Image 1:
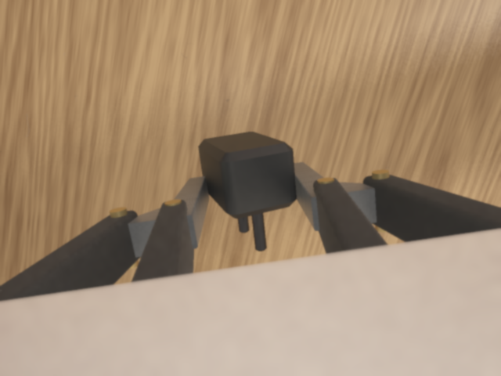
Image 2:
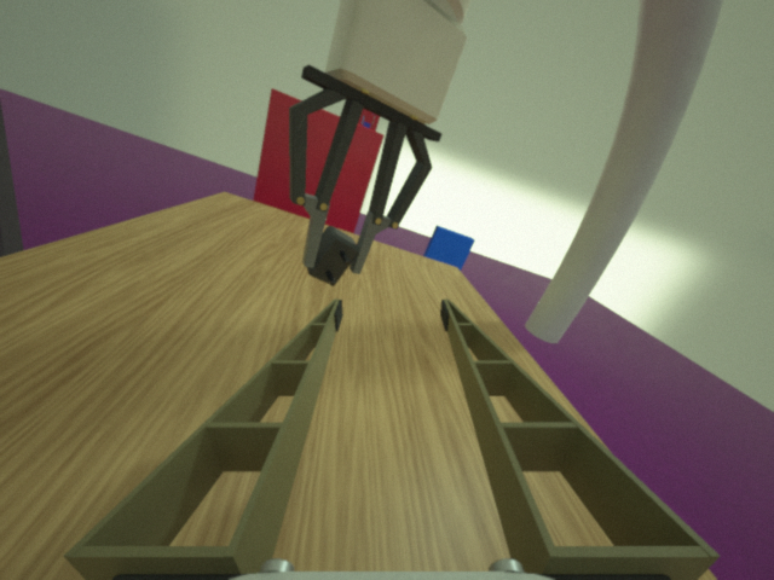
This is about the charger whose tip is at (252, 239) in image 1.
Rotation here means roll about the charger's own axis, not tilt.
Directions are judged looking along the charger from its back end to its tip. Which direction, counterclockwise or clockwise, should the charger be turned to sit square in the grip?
Clockwise

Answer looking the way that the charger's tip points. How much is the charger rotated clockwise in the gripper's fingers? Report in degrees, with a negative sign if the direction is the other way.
-17
